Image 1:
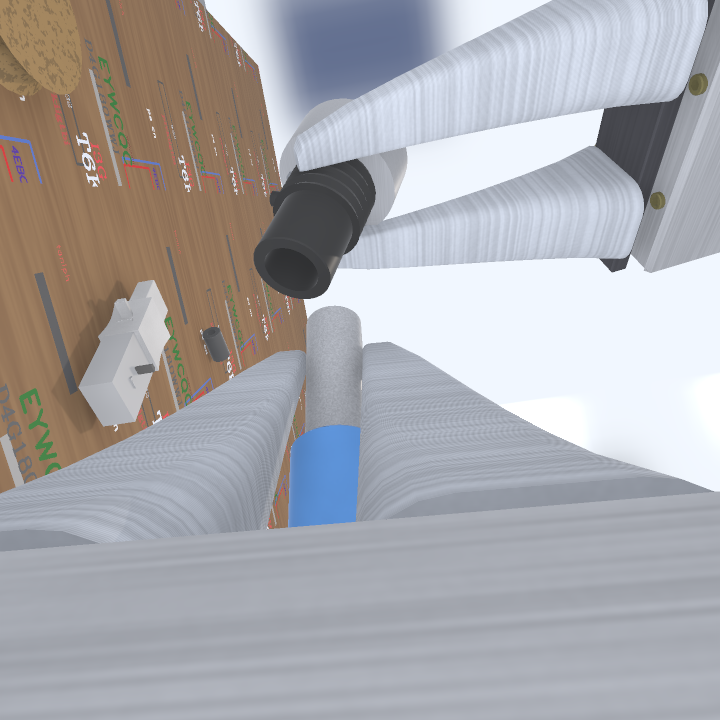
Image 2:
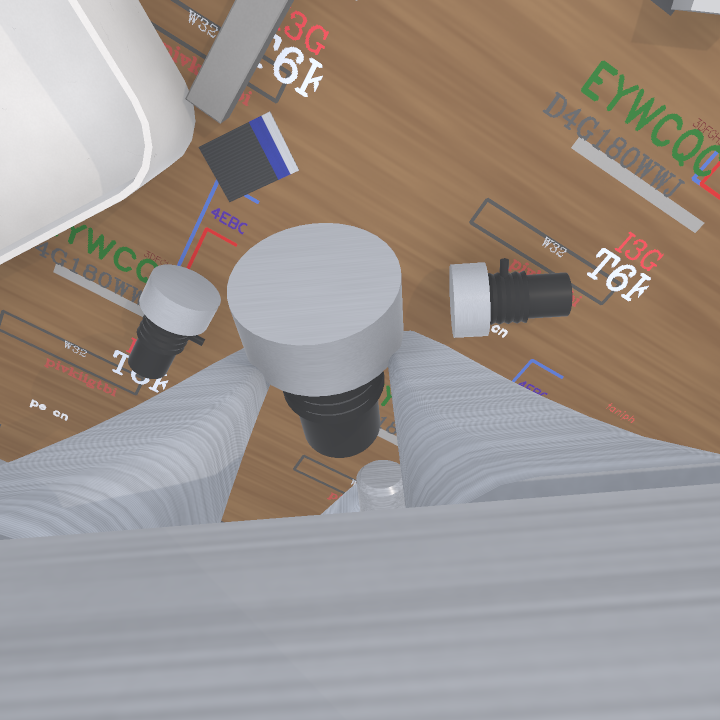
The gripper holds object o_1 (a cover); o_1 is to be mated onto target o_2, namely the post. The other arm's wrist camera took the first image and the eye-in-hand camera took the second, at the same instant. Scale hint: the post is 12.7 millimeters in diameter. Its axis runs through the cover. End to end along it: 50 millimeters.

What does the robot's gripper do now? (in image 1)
Tilt the cover's tail end 19° left and 3° to the far side, pivoting on its leading end. Move the cover 10.0 mm right and 7.4 mm to the far side. Then guide it straight on.
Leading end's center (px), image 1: (291, 270)
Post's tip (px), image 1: (333, 321)
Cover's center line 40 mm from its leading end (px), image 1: (341, 173)
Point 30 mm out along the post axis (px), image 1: (331, 239)
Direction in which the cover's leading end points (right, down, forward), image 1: [-0.27, 0.75, -0.60]
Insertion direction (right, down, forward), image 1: [0.05, 0.76, -0.65]
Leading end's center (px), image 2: (342, 424)
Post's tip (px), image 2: (381, 473)
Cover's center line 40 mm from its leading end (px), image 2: (320, 314)
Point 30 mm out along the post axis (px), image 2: (371, 371)
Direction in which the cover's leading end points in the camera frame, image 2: [0.08, 0.64, 0.77]
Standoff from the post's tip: 9.2 mm
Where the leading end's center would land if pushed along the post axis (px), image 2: (345, 452)
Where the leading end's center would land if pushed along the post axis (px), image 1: (290, 297)

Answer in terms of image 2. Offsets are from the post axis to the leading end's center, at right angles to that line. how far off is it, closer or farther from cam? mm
farther, 9.3 mm

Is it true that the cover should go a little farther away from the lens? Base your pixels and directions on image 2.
No
